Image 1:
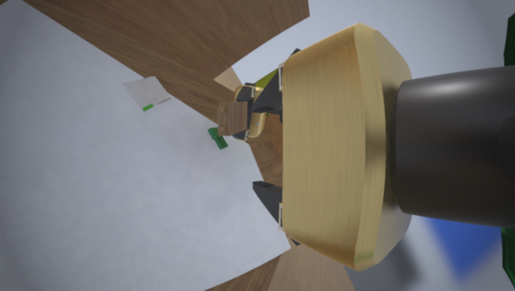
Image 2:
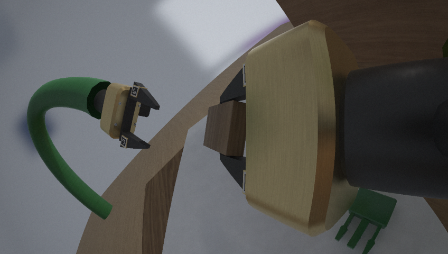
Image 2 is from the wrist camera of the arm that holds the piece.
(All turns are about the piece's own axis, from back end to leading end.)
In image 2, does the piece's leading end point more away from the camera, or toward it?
Away
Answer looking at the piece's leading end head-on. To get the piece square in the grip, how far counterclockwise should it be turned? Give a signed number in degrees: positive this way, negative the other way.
-8.0
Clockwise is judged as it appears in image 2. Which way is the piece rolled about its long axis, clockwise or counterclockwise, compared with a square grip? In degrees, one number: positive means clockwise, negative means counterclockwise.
8.0
